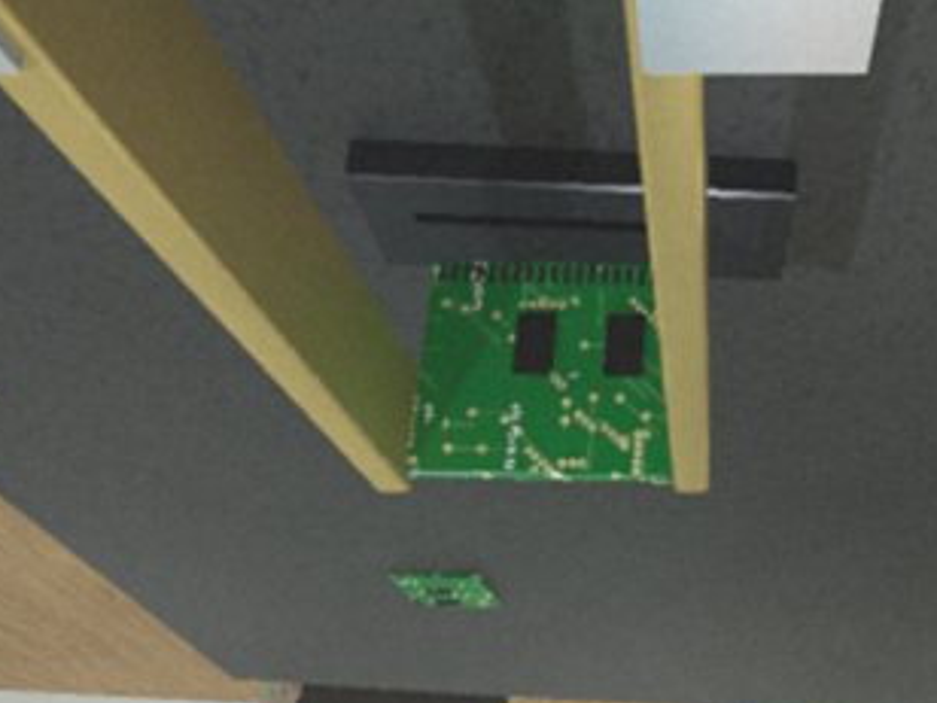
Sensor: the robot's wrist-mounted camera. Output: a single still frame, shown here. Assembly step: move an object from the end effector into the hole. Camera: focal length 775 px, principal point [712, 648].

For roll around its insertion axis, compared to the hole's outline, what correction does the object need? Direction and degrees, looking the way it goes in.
Clockwise 3°
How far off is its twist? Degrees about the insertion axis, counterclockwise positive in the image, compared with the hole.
+3
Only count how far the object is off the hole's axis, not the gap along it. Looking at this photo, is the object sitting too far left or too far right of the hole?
It's sitting too far right.
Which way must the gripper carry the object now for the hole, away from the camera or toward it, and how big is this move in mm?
Away from the camera, 4.2 mm.
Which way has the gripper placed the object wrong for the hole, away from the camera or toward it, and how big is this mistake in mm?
Toward the camera, 4.2 mm.
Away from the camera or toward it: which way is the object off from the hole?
toward
